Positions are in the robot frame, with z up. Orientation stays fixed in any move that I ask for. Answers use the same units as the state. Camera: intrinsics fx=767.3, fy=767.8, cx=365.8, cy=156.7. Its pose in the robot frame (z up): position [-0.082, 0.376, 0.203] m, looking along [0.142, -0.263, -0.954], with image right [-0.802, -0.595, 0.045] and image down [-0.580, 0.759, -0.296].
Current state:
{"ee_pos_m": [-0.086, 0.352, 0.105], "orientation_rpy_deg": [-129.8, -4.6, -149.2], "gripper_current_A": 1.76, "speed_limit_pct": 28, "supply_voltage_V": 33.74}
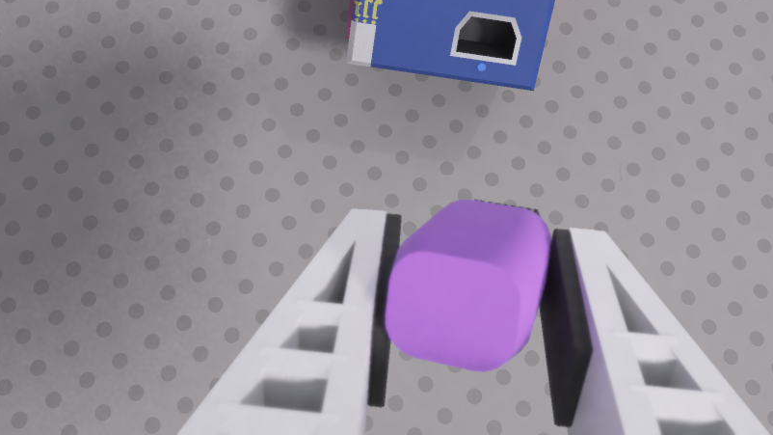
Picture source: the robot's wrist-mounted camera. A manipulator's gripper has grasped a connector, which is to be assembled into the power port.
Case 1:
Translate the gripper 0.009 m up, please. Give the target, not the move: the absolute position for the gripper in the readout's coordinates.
[-0.086, 0.352, 0.114]
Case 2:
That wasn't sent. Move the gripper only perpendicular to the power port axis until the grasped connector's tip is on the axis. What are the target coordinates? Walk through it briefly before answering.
Now at [-0.086, 0.352, 0.105]
Move by [0.000, -0.007, 0.006]
x: -0.086 + 0.000 = -0.086
y: 0.352 - 0.007 = 0.345
z: 0.105 + 0.006 = 0.111
Answer: [-0.086, 0.345, 0.111]
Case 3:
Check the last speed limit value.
28%
